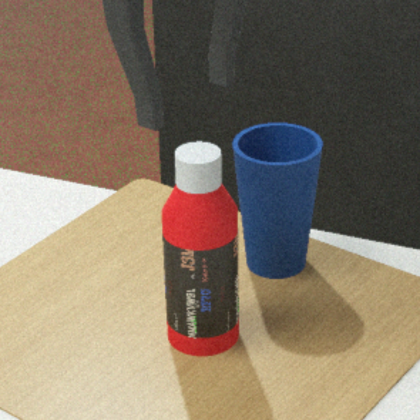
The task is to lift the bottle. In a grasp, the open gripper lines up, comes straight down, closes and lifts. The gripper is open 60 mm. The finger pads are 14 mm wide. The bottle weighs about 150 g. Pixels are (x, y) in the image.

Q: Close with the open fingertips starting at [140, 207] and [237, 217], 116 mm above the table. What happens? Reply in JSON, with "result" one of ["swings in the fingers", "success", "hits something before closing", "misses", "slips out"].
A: {"result": "misses"}
